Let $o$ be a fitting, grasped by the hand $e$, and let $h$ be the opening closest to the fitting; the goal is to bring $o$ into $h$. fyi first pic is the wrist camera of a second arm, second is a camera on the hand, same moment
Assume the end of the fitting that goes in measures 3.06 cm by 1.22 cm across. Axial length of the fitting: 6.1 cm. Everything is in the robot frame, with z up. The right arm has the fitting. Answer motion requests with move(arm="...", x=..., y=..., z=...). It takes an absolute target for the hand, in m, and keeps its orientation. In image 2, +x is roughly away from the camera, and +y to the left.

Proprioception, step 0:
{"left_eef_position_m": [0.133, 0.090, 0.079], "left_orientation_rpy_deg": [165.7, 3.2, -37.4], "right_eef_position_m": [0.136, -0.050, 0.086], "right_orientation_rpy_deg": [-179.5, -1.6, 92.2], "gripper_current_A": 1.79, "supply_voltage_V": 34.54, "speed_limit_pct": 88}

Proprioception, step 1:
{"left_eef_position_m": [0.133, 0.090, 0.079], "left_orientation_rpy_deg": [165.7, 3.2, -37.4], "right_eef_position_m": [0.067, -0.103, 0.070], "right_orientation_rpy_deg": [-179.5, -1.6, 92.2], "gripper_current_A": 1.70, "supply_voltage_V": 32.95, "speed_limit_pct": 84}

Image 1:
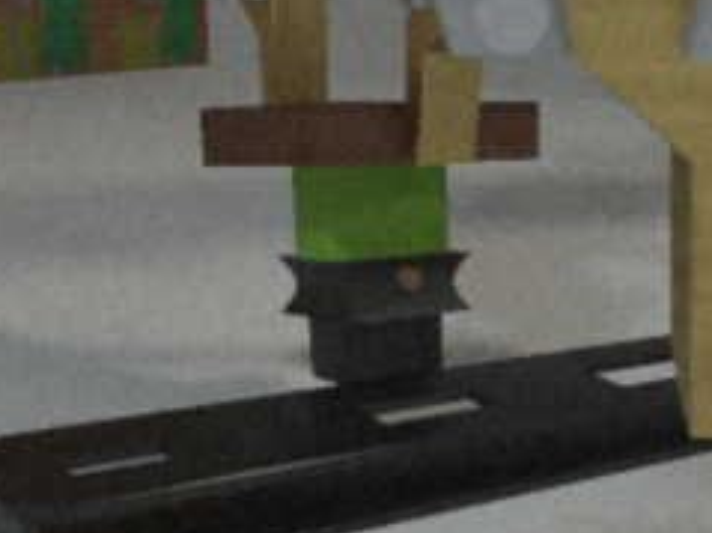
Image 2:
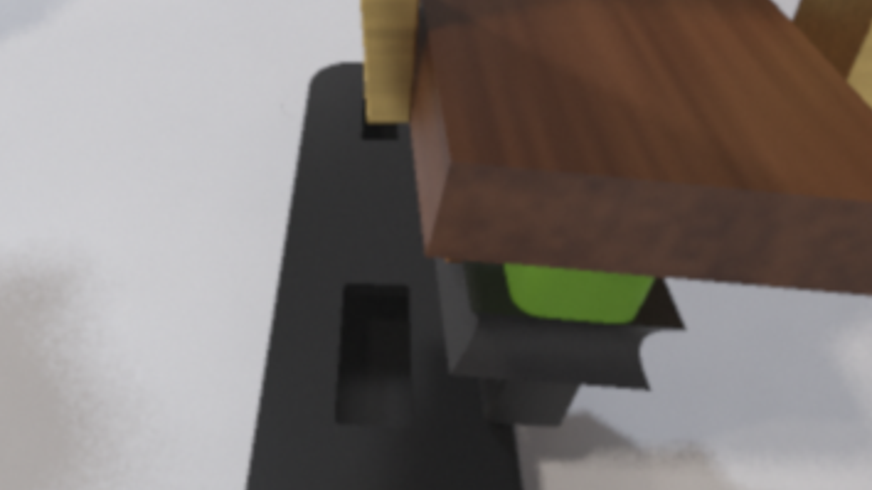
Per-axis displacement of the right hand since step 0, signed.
[-0.069, -0.053, -0.016]
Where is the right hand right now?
[0.067, -0.103, 0.070]
